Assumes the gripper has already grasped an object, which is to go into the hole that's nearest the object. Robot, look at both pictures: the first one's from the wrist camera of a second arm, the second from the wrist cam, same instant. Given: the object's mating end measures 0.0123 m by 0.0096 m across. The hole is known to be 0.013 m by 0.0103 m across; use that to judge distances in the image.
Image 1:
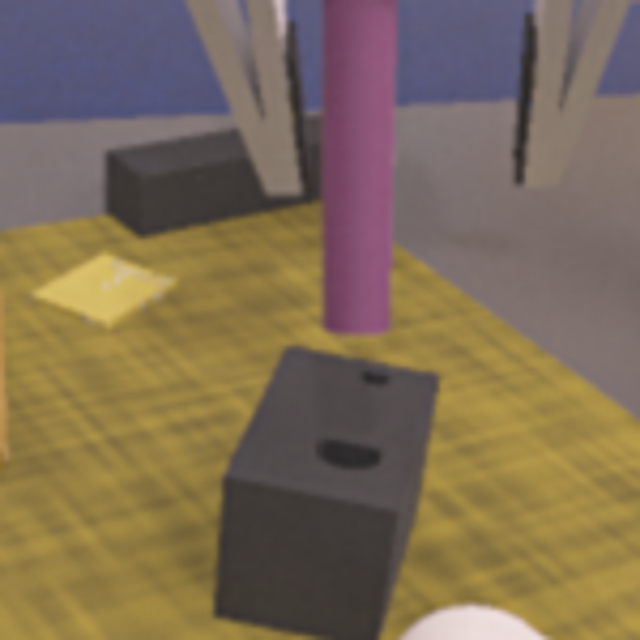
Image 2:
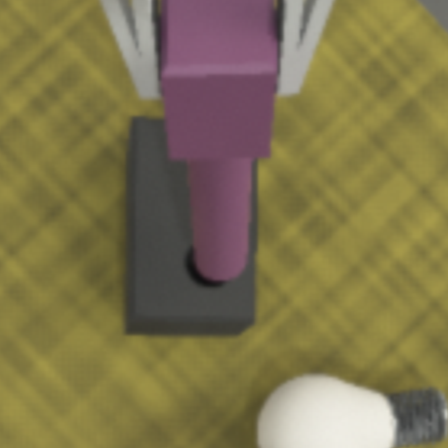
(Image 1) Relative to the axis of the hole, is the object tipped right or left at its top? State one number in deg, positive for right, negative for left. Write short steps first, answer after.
Leading end at (356, 328)
50 mm back along its center line: (359, 25)
If it were straight, that would be at (392, 42)
The difference has a component of 35.5 px left
At about 6.13 px/mm, that's 35.5 / 6.13 = 5.8 mm
Its top leans asin(5.8 / 50) = 7° that way, so its leading end points right
Answer: -7
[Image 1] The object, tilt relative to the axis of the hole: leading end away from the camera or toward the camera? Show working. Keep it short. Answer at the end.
If it were straight, the object would be seen about 63° from end-on
It's seen about 78° from end-on
Its top leans 78 - 63 = 15° away from the camera, so its leading end points toward the camera
Answer: Toward
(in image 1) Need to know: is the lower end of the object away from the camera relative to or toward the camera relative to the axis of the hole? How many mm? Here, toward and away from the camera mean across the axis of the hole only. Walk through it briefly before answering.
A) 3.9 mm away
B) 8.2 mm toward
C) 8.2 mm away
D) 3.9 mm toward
Image 1: leading end at (356, 328), hole at (348, 449)
Image 2: leading end at (220, 256), hole at (210, 262)
Let g be the gap along the axis, d the offset away from image 1's camera, and s the offset to the right in image 1
s ≈ -1.5 mm
In image 1 it looks 21.6 mm out along the axis: 0.86 g + 0.51 d = 21.6
In image 2 it looks 1.4 mm across the axis (right is positive): -0.65 d + 0.76 s = 1.4
Solving: g = 27.4 mm, d = -3.9 mm
Answer: D
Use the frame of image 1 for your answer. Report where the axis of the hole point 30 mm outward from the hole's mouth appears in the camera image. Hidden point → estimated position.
(367, 306)
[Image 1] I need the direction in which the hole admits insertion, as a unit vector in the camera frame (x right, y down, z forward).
[-0.11, 0.75, 0.65]
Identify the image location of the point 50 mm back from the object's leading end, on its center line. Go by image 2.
(219, 140)
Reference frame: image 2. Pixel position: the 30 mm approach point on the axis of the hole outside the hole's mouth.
(227, 237)
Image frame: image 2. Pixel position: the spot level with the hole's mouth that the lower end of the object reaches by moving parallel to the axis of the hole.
(206, 277)
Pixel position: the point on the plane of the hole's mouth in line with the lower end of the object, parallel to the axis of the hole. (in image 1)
(339, 459)
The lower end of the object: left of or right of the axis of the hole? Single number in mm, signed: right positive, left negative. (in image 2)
-1.1
